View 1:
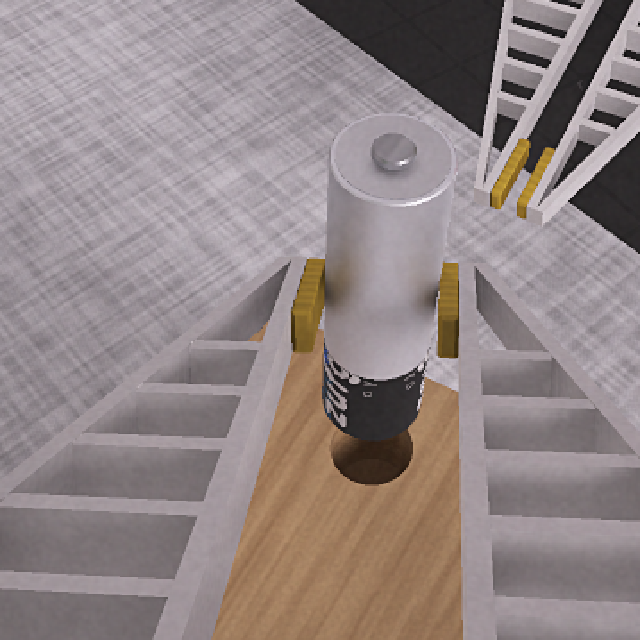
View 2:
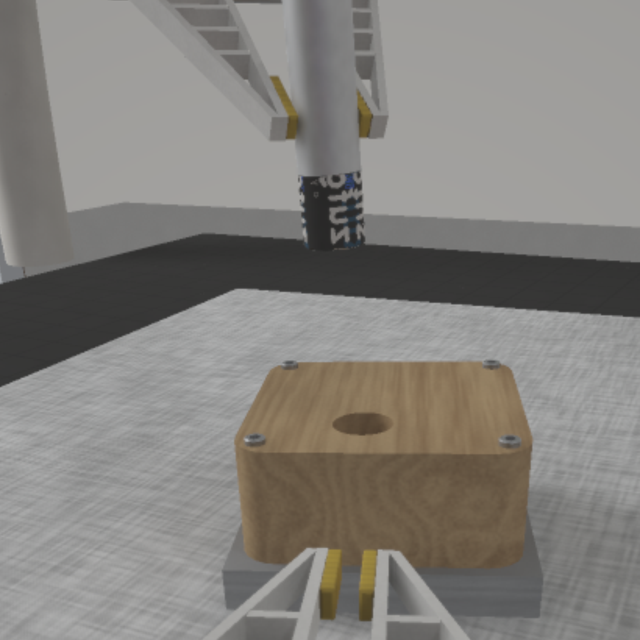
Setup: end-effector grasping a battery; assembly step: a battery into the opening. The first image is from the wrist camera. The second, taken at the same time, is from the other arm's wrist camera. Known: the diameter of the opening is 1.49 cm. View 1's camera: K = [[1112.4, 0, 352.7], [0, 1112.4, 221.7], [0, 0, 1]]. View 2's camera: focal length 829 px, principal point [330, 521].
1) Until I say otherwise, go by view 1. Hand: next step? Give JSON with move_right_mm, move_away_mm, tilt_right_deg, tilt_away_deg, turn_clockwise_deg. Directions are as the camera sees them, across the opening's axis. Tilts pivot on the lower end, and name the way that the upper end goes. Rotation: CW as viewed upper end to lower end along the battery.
{"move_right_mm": 0.0, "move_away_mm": 14.3, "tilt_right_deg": -3, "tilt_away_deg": 0, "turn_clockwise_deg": 0}

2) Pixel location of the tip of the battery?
[371, 398]

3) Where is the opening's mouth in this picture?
[371, 447]

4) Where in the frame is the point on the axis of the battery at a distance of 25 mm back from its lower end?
[381, 293]

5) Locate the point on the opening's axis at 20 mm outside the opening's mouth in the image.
[371, 386]

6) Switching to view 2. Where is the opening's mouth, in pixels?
[363, 423]

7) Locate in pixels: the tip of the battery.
[334, 245]

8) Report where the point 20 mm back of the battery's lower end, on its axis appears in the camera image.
[327, 151]

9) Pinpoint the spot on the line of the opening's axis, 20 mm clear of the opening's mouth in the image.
[361, 342]

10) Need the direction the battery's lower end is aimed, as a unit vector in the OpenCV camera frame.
[0.08, 0.87, 0.48]

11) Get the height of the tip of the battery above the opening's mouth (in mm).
39.5

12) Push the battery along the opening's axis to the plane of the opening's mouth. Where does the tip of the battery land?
[339, 405]

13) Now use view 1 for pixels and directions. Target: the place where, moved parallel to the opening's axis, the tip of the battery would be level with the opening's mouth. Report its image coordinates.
[371, 521]

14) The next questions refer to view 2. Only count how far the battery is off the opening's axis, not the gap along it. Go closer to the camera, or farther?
Closer.
